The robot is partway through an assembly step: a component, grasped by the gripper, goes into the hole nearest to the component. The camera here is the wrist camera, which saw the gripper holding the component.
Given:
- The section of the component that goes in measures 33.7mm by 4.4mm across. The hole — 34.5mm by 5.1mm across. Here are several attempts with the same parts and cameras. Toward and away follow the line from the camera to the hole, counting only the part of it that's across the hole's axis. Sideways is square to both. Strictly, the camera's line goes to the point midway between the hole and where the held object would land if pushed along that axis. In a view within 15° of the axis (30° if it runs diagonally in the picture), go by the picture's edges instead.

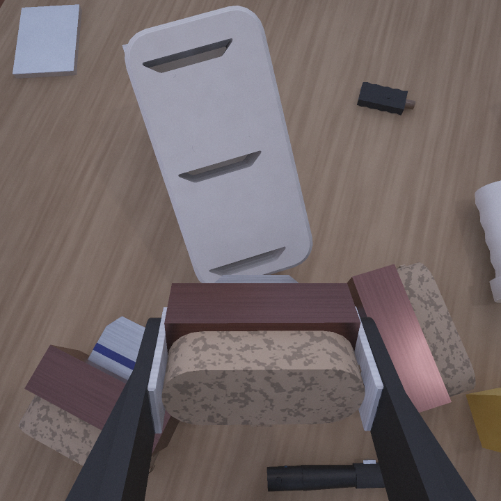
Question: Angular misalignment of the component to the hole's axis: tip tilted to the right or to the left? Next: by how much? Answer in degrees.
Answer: Right, 12.8 degrees

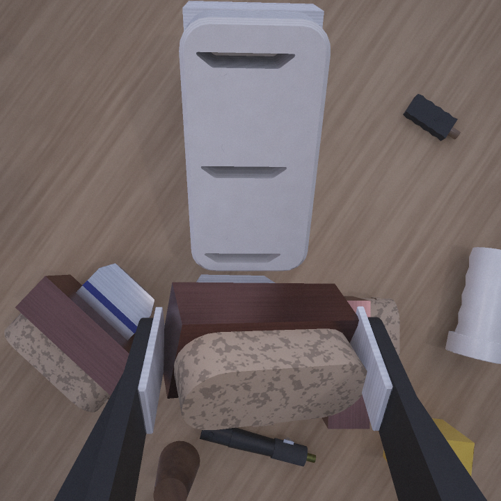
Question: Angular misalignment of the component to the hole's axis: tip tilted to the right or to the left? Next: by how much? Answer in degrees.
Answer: Left, 14.7 degrees

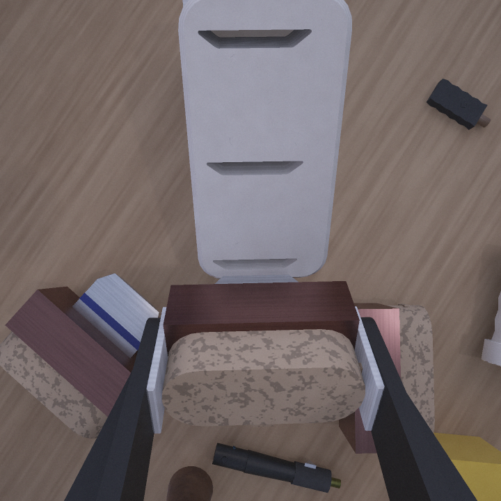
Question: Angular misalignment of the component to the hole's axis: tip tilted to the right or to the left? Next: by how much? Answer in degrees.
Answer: 0.0 degrees

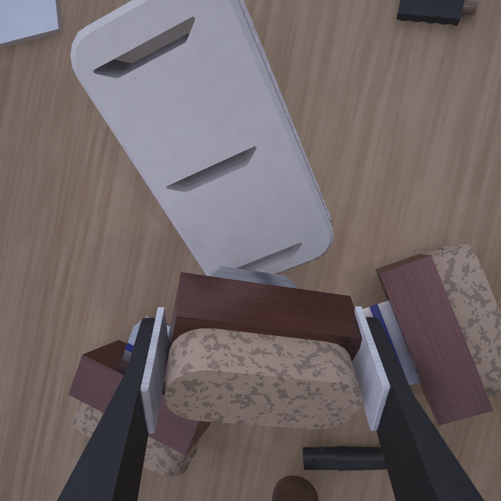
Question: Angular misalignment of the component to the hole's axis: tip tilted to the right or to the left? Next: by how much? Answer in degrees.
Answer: Left, 1.6 degrees

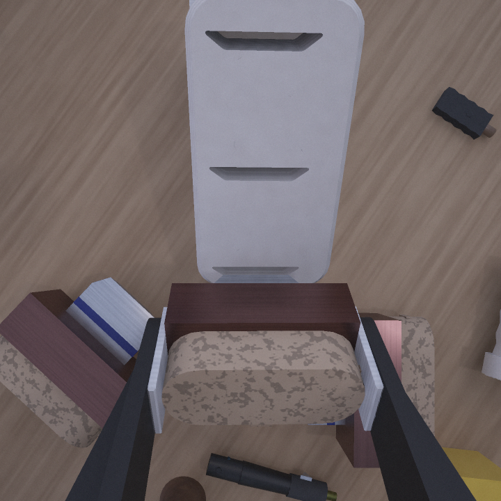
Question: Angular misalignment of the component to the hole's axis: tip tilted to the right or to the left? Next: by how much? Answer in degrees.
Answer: 0.0 degrees

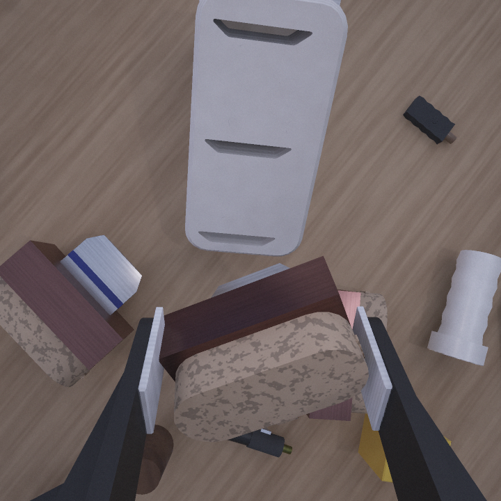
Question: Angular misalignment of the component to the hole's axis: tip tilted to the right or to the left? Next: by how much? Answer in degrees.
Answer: Left, 3.9 degrees

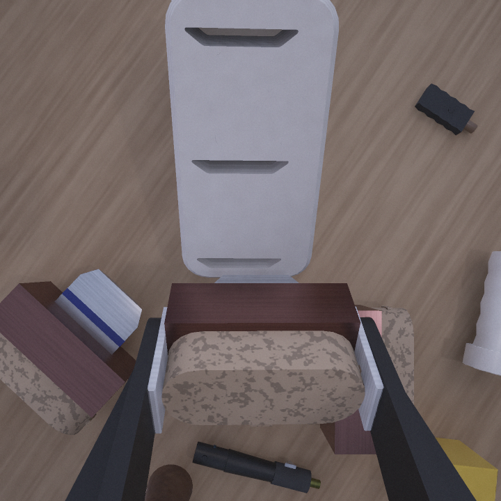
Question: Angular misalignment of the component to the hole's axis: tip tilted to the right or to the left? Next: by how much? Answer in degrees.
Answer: 0.0 degrees
